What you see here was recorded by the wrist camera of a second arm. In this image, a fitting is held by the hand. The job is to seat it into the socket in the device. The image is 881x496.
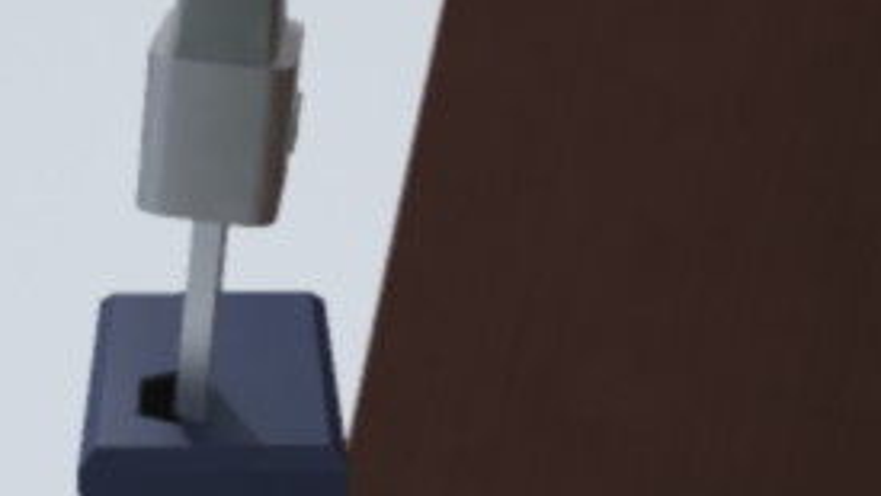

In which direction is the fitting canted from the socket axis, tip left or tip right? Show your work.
Tip at (192, 400)
20 mm back along its center line: (219, 135)
If it were straight, that would be at (189, 135)
The difference has a component of 29.6 px right
At about 14.83 px/mm, that's 29.6 / 14.83 = 2.0 mm
Its rear end leans asin(2.0 / 20) = 6° that way, so its tip points left
Final answer: left
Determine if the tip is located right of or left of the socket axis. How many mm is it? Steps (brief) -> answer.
Tip at (192, 400), socket at (161, 396)
Gap along the axis ≈ 0.3 mm
Pushed straight in, it lands at (192, 404)
Its miss has a component of 30.8 px right
Scale that way ≈ 13.73 px/mm
Offset = 30.8 / 13.73 = 2.2 mm
Final answer: right, 2.2 mm
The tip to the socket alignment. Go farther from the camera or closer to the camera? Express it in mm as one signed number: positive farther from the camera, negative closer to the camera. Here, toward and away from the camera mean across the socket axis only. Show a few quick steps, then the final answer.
Tip at (192, 400), socket at (161, 396)
Gap along the axis ≈ 0.3 mm
Pushed straight in, it lands at (192, 404)
Its miss has a component of 8.8 px closer to the camera
Scale that way ≈ 6.11 px/mm
Offset = 8.8 / 6.11 = 1.4 mm
Final answer: 1.4
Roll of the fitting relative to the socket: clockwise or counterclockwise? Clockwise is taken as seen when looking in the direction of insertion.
clockwise
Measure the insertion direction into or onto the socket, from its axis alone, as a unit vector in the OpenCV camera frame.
[0.01, 0.89, 0.46]
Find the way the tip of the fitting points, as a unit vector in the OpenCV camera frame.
[-0.09, 0.89, 0.45]
